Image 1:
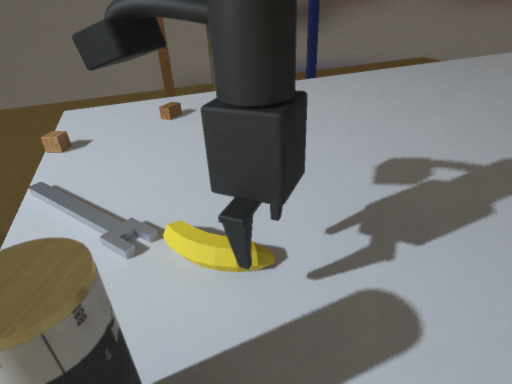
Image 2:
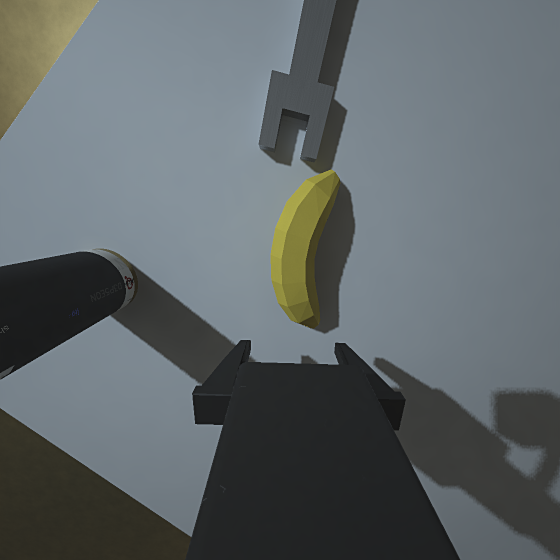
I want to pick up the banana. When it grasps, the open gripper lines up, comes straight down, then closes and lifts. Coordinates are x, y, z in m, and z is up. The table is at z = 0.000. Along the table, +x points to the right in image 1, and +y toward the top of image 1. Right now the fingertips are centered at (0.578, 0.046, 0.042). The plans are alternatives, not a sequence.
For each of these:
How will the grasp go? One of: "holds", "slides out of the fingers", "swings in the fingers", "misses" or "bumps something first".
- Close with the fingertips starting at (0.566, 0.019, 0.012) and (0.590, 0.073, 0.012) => slides out of the fingers
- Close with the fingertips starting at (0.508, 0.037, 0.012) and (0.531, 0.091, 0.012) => holds
